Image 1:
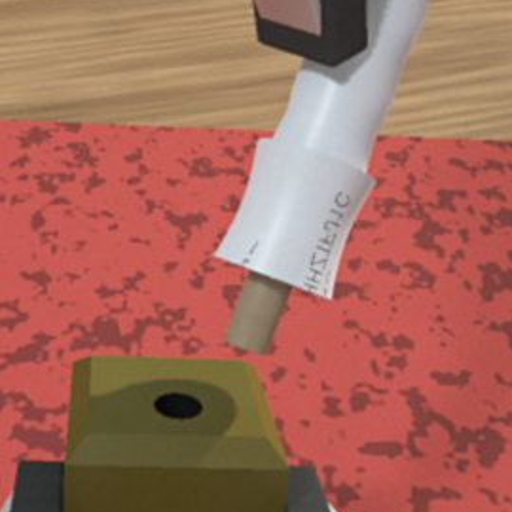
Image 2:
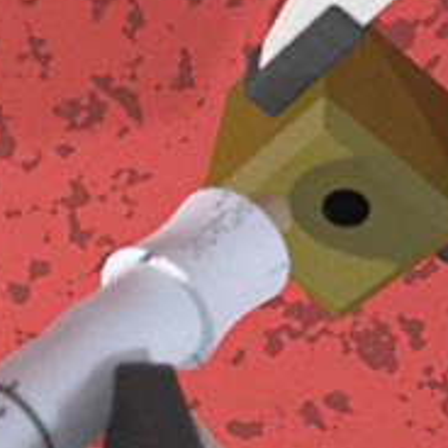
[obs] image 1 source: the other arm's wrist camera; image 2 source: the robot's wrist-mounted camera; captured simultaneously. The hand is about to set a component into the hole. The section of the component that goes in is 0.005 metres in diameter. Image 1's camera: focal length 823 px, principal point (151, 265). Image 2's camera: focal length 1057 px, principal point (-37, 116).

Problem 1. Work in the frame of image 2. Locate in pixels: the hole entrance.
(345, 208)

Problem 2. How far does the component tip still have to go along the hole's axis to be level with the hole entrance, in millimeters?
5.4 mm

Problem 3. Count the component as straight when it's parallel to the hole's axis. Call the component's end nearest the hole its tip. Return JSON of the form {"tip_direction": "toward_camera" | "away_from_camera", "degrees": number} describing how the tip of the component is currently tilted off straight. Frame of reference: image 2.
{"tip_direction": "toward_camera", "degrees": 2}

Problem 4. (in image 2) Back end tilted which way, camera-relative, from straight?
Away from the camera.

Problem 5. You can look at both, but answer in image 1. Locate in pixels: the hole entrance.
(178, 405)

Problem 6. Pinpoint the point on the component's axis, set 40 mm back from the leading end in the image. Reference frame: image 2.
(30, 415)

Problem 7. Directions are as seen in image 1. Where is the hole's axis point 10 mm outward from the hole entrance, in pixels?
(185, 321)

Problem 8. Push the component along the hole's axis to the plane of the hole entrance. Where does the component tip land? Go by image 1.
(239, 390)

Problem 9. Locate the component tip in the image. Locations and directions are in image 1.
(244, 347)

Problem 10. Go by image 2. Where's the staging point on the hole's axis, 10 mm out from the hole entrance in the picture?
(344, 257)

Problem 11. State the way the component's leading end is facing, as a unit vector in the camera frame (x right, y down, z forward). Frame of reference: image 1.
[-0.36, 0.93, 0.03]

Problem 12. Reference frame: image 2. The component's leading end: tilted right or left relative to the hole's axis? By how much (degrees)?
right, 27°

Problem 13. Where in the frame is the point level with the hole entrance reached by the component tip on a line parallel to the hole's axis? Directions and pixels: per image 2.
(275, 187)

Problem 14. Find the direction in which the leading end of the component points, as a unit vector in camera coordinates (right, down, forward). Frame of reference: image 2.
[0.70, -0.40, 0.59]

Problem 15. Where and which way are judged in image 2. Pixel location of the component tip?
(271, 211)

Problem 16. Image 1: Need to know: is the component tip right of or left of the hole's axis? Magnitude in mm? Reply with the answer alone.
right, 6.5 mm

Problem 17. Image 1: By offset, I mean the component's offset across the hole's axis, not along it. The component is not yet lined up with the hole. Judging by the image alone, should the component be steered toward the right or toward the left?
Toward the left
